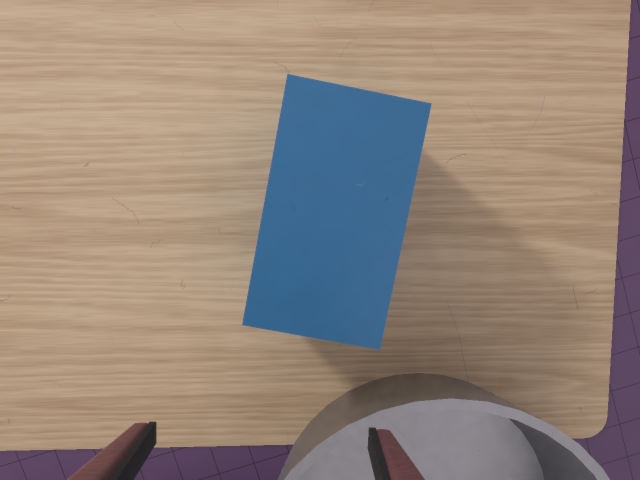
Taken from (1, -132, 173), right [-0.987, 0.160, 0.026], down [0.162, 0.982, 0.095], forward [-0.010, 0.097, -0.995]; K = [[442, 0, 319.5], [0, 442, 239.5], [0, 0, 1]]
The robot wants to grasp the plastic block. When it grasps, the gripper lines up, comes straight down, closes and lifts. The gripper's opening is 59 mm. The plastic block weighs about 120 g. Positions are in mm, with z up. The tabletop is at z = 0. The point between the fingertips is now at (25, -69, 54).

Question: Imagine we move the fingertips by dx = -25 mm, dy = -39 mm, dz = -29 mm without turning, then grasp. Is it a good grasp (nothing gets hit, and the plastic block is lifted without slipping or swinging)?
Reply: Yes.

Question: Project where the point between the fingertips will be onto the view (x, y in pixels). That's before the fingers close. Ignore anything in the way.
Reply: (325, 268)

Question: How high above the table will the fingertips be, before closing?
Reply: 25 mm

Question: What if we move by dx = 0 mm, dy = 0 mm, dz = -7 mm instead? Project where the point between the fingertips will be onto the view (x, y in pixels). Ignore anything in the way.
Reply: (265, 422)

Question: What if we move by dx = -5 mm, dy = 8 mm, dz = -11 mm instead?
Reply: (285, 437)
